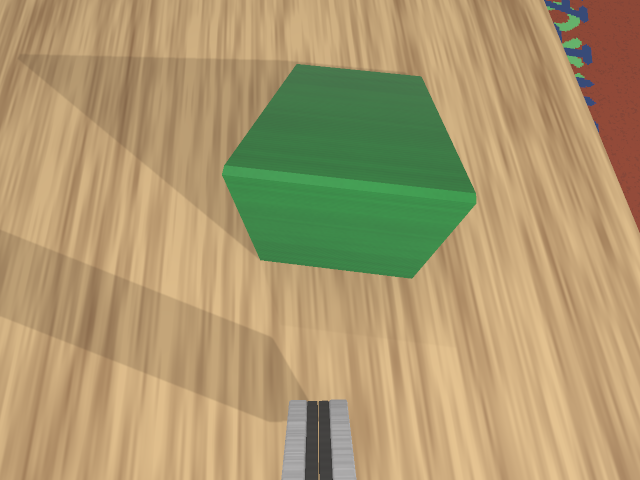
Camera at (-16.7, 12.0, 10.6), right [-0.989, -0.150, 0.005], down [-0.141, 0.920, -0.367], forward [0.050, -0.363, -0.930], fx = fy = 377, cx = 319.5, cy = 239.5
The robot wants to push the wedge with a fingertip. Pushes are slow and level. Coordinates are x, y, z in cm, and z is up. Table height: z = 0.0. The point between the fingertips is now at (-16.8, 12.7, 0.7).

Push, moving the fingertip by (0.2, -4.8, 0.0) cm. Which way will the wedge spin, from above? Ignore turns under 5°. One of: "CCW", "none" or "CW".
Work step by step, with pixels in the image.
The push goes from (318, 422) to (338, 236).
In the image, it goes mostly up.
The center of mass is at (348, 162). Projected to the push's height, it's at (346, 179).
The push's line passes through the center of mass.
Pushing up, through the center of mass, slides it with almost no turn.
Answer: none

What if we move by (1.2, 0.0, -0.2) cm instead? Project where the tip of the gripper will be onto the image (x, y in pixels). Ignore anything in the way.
(270, 413)

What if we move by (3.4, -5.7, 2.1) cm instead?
(217, 151)

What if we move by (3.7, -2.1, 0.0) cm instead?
(191, 310)
